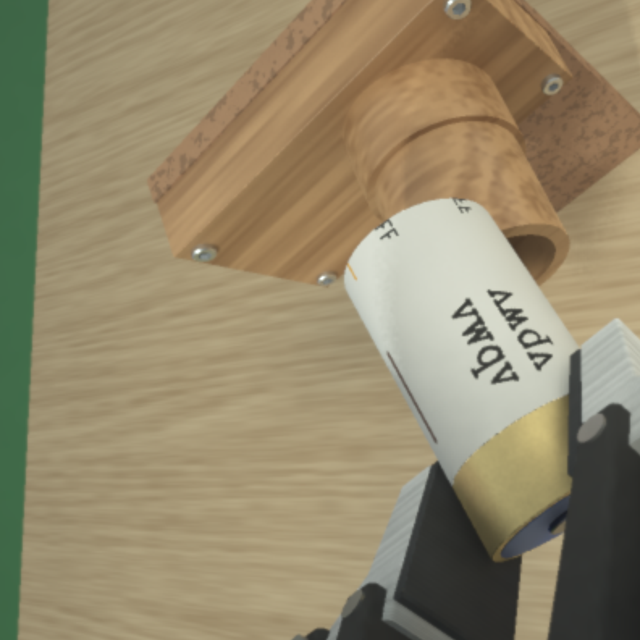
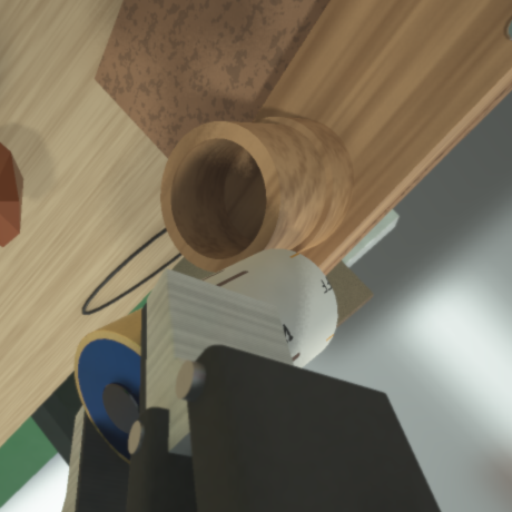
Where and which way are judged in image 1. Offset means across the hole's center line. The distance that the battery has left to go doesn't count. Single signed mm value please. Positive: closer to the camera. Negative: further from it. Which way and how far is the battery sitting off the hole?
34.6

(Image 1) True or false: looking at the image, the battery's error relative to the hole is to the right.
False

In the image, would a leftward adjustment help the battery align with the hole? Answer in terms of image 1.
No

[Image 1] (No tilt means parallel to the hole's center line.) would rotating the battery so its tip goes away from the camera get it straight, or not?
no

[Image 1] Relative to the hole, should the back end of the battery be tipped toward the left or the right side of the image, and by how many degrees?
Toward the left side, 6.1 degrees

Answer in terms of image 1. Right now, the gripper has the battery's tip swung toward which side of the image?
Left
